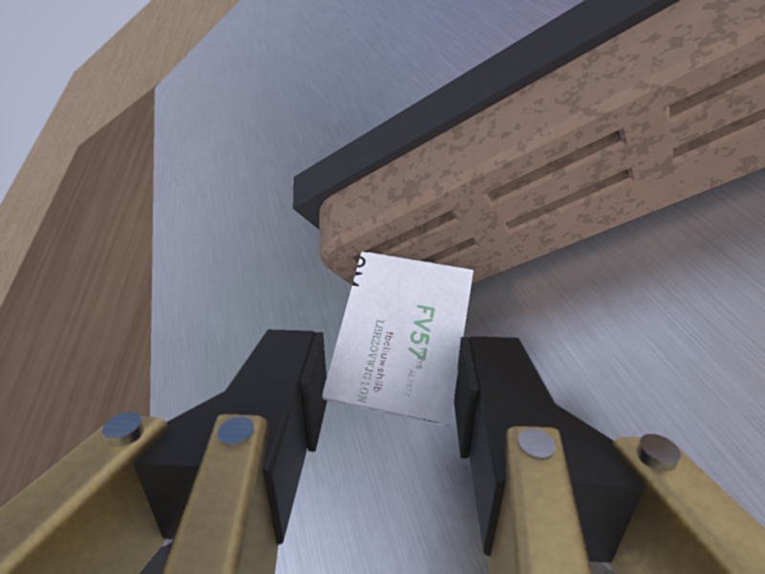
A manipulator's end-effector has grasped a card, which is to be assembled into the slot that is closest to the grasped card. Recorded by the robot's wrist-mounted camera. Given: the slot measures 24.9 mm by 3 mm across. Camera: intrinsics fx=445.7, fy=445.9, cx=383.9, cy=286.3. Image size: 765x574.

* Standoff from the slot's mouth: 5.1 mm
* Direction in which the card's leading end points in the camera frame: [0.22, -0.89, 0.40]
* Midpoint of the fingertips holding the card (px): [391, 367]
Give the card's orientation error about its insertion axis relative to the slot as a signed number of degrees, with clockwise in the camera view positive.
29.8°
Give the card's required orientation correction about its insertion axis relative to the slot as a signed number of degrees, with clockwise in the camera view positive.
-29.8°
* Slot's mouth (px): [401, 241]
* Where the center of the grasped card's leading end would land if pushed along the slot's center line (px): [413, 243]
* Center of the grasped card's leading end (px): [416, 262]
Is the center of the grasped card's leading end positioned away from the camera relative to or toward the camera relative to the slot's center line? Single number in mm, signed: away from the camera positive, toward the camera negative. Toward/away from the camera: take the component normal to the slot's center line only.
1.6
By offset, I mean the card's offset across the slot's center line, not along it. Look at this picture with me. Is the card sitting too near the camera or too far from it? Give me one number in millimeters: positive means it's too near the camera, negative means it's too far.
-1.6 mm
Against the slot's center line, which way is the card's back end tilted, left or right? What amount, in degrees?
18.9 degrees left
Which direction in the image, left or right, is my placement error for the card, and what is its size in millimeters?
Right, 2.4 mm
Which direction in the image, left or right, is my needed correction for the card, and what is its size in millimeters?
Left, 2.4 mm
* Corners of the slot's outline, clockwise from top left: [351, 259], [450, 212], [456, 220], [359, 266]
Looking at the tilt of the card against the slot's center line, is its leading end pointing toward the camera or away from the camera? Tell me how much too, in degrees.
6.6 degrees toward
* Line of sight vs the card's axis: 62.2 degrees
